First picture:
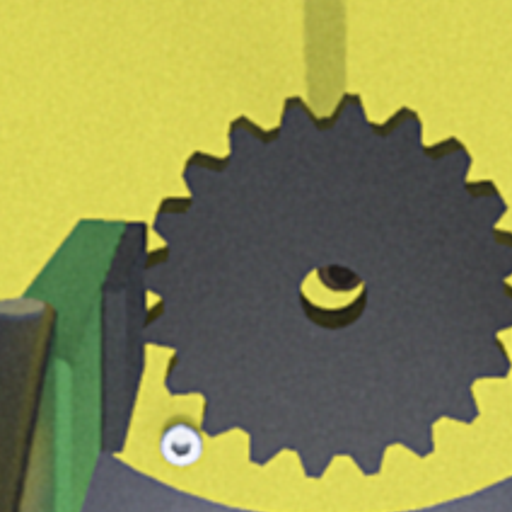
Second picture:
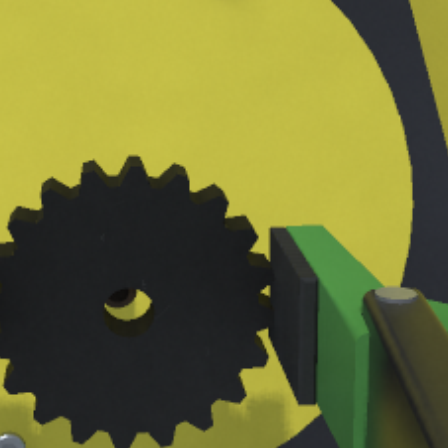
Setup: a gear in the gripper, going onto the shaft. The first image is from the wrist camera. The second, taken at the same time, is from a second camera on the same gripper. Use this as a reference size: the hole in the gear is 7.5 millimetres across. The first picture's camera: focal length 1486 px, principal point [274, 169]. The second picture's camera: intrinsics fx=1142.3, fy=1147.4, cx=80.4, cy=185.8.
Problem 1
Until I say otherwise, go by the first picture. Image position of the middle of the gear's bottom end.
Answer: [331, 277]

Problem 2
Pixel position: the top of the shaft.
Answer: [342, 271]

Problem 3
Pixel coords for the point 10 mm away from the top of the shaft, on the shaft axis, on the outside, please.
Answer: [345, 297]

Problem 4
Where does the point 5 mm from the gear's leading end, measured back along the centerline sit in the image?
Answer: [332, 290]

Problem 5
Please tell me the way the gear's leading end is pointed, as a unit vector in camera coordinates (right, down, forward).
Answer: [0.01, -0.22, 0.98]

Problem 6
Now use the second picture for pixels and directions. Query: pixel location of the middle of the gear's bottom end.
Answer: [127, 296]

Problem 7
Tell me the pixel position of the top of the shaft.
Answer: [117, 291]

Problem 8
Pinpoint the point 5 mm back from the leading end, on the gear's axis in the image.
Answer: [128, 307]

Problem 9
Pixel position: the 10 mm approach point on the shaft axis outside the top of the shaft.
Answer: [119, 313]

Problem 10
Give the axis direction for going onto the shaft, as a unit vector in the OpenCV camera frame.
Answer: [0.01, -0.22, 0.98]

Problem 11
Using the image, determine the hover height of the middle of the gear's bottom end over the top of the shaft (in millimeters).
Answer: 2.4

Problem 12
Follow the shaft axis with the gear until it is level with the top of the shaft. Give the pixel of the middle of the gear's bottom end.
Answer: [126, 291]

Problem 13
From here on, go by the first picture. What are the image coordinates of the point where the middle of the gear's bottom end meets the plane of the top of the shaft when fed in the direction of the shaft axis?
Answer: [330, 271]
